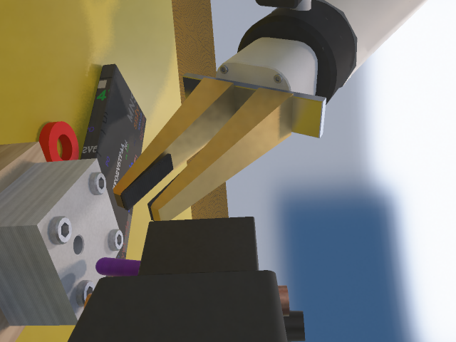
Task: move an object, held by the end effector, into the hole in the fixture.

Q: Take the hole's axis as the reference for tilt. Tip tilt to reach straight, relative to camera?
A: 15° toward the camera.
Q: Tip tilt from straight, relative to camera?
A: 15° away from the camera.
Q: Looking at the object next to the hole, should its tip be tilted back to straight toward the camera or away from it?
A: Its tip should be tilted back toward the camera.
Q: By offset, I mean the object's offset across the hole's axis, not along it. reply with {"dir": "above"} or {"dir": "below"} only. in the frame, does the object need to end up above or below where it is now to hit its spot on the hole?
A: {"dir": "above"}
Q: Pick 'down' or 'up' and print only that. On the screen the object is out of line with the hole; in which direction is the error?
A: down
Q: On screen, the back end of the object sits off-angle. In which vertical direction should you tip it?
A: Up
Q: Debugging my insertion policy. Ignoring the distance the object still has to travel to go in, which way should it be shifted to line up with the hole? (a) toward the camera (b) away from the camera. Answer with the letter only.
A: a
